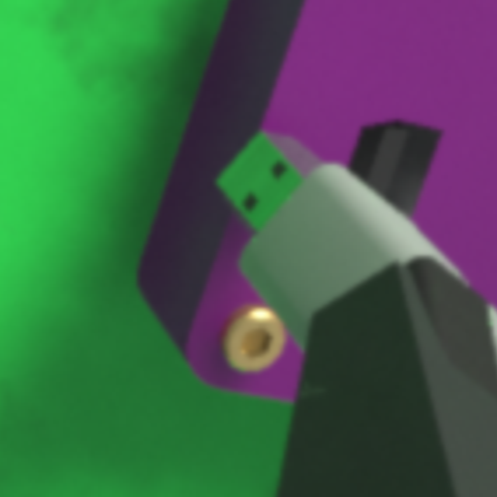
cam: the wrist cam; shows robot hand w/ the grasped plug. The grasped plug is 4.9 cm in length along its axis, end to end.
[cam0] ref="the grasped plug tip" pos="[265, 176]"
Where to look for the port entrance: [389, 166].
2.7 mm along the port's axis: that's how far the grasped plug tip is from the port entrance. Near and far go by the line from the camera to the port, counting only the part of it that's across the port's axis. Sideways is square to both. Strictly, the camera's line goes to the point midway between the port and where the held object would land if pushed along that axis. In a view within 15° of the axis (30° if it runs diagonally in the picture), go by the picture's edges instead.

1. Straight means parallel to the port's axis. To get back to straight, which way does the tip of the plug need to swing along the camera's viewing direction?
Away from the camera

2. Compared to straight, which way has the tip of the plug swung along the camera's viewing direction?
Toward the camera

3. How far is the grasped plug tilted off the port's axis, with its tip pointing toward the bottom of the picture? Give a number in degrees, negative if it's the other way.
-2

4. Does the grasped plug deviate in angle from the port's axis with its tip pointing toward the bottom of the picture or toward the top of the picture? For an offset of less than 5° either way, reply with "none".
none

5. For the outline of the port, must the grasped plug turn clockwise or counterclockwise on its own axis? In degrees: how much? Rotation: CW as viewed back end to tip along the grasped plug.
24° counterclockwise

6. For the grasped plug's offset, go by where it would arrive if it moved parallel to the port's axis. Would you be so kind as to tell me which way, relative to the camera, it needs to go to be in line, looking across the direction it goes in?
Away from the camera

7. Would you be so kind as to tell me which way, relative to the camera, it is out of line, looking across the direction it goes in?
Toward the camera
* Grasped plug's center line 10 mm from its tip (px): [315, 233]
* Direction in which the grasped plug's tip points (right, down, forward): [-0.34, -0.32, 0.89]
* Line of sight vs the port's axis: 34°
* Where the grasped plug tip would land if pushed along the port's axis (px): [254, 164]
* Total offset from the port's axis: 13 mm
